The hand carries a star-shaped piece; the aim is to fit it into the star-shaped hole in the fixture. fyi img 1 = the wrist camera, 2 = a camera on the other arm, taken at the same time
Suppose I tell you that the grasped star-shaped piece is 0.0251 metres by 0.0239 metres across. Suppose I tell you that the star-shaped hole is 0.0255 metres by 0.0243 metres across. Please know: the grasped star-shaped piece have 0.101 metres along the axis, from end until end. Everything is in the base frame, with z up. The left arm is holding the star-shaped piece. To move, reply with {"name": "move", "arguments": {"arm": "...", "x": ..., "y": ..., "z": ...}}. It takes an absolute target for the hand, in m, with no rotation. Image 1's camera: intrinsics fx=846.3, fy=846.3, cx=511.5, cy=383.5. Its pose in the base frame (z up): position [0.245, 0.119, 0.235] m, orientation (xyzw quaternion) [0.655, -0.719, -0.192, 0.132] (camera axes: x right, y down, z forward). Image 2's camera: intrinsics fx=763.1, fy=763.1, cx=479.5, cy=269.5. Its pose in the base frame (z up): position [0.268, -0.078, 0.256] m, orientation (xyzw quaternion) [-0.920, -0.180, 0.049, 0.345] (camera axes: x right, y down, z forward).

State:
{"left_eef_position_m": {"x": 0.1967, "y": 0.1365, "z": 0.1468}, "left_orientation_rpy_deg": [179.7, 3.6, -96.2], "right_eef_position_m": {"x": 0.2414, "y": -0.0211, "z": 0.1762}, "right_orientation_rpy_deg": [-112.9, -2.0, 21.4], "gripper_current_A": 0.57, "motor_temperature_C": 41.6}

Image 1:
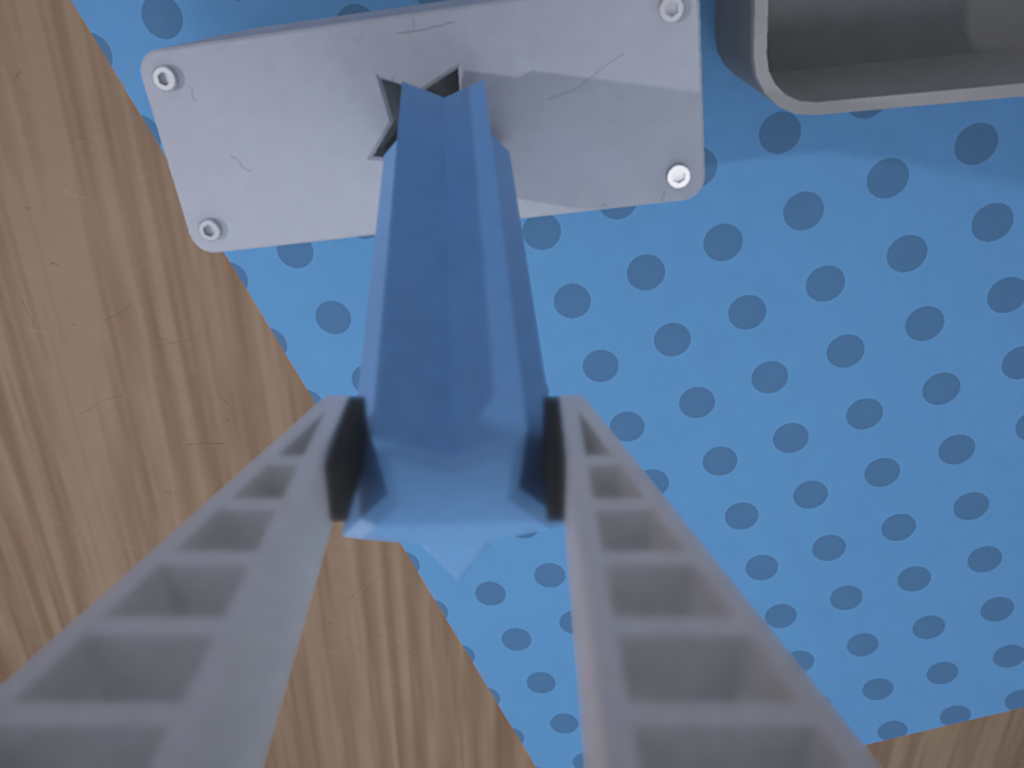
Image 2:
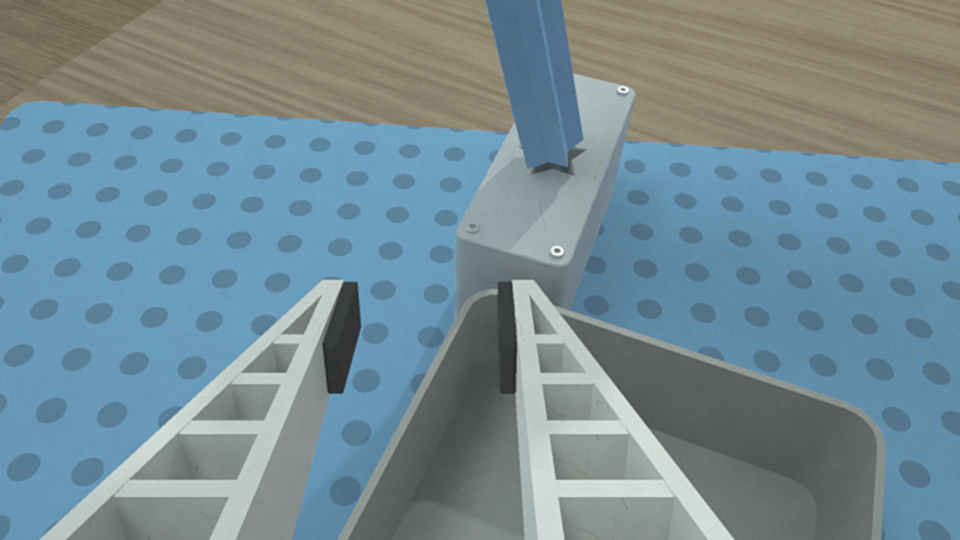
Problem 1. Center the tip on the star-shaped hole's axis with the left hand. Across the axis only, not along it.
{"name": "move", "arguments": {"arm": "left", "x": 0.1966, "y": 0.1409, "z": 0.1468}}
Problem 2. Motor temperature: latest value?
41.6 C
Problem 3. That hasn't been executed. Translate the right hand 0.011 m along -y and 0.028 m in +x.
{"name": "move", "arguments": {"arm": "right", "x": 0.2694, "y": -0.0321, "z": 0.1762}}
